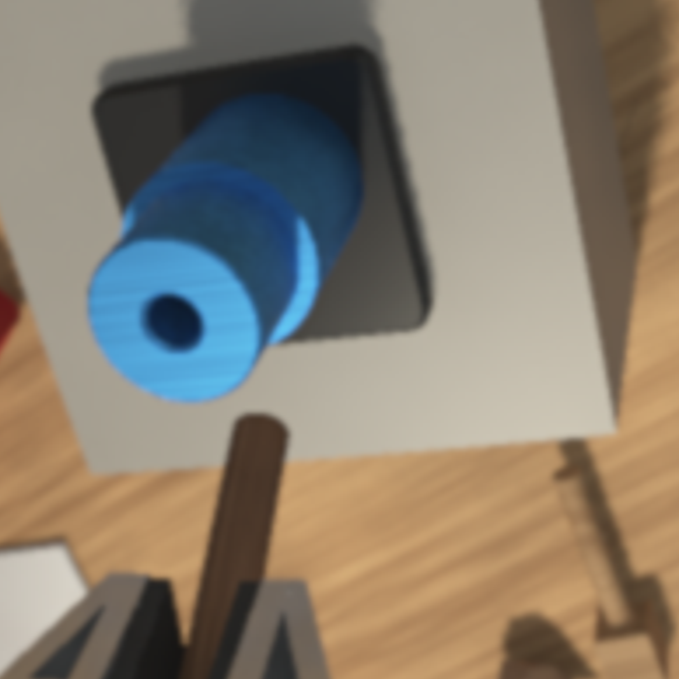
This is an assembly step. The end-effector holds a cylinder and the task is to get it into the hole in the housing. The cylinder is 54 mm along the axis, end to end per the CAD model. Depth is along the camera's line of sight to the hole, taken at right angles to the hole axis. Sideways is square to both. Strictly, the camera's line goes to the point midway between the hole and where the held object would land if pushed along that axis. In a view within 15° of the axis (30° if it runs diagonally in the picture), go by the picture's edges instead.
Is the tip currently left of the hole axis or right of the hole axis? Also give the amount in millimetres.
right, 13.1 mm

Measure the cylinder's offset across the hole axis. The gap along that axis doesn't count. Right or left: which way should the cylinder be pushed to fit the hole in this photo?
It should be pushed to the left.

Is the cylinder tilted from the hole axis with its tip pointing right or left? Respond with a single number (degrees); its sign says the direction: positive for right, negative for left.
-12

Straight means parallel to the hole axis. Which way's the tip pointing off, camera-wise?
Toward the camera.
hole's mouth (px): (171, 323)
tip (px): (261, 430)
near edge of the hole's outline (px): (184, 301)
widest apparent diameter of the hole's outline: 59 px
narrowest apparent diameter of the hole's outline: 48 px
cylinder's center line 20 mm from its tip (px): (228, 600)
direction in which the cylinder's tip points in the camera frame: [-0.01, -0.64, 0.77]
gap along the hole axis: 14.9 mm
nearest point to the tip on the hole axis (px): (120, 395)
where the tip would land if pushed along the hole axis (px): (301, 353)
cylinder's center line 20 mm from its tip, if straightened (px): (196, 557)
